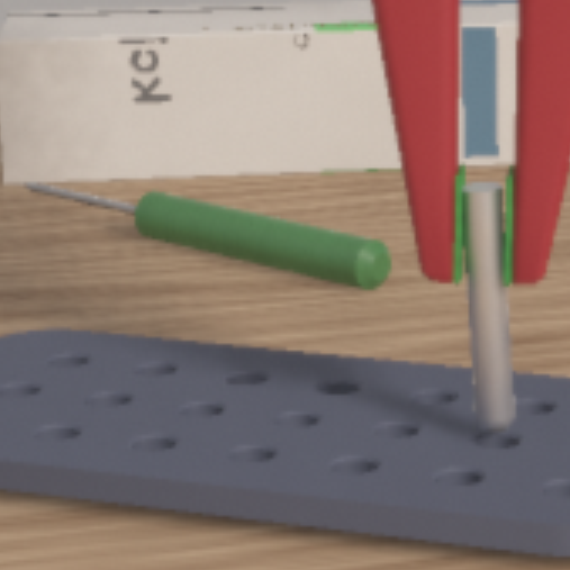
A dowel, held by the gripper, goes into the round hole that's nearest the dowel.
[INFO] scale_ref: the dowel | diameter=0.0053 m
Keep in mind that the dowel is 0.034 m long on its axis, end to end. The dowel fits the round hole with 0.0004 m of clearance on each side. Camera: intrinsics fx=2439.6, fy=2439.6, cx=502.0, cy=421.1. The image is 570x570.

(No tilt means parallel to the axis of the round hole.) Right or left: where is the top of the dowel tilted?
left

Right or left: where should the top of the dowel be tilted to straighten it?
right
